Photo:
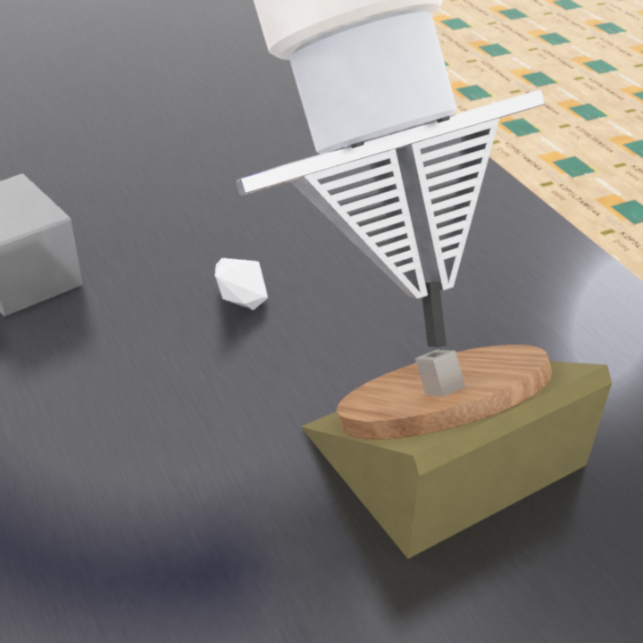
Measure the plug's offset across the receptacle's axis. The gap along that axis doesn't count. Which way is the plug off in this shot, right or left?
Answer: It's off to the right.
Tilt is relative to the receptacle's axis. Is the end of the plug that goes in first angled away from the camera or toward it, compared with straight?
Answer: toward
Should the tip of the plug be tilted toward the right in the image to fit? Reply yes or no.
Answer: yes
